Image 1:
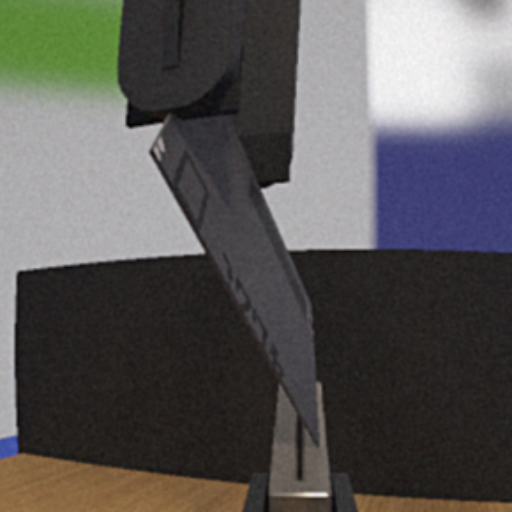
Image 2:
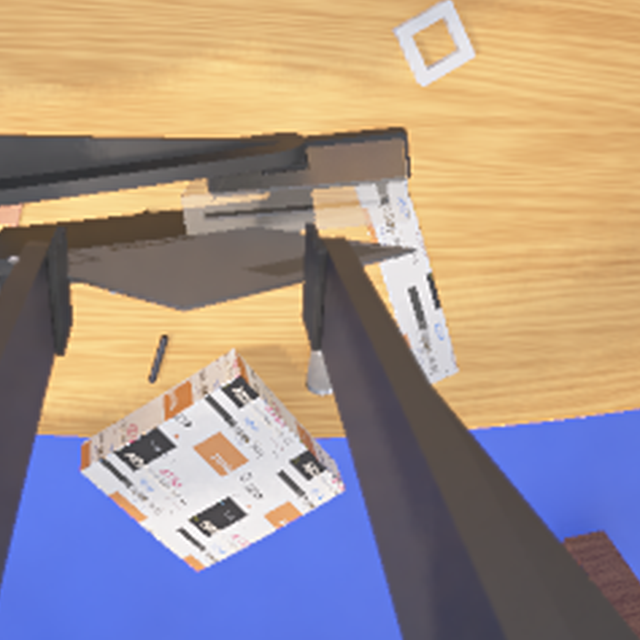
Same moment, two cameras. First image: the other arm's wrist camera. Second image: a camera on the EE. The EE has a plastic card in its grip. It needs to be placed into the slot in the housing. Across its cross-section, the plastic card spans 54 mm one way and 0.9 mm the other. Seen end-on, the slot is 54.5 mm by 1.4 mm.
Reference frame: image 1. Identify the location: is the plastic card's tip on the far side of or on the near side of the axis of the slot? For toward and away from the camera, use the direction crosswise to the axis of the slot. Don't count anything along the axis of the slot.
far side
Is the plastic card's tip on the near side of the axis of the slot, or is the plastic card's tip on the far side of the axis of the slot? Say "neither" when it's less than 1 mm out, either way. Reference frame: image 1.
far side
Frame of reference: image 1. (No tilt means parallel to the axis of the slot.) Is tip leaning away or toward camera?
away
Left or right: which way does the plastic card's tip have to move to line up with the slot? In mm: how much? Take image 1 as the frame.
3.9 mm left
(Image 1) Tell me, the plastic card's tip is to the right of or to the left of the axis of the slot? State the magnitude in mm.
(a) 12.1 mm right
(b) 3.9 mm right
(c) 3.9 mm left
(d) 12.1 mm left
b
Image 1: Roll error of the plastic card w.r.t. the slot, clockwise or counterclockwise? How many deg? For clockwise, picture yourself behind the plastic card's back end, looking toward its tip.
3° clockwise
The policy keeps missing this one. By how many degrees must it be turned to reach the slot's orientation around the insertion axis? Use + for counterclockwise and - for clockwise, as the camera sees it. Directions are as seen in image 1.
3°
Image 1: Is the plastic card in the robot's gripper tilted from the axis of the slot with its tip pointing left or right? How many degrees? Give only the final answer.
18° right
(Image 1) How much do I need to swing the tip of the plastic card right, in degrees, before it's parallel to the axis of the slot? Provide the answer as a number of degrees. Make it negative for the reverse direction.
-18
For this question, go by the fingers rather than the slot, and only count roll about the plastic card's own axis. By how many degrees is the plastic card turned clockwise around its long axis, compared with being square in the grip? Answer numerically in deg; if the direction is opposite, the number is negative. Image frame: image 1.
4
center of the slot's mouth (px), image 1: (300, 426)
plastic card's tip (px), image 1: (313, 368)
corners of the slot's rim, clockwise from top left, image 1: (298, 390), (302, 390), (303, 476), (297, 476)
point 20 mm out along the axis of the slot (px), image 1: (300, 359)
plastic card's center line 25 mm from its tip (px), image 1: (285, 309)
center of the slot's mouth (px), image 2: (293, 209)
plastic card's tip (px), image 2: (330, 238)
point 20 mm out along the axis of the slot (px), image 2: (285, 238)
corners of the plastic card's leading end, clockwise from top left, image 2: (258, 226), (413, 247), (412, 251), (258, 229)
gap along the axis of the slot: 13.1 mm
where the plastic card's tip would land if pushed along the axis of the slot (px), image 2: (333, 219)
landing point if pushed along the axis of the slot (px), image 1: (313, 409)
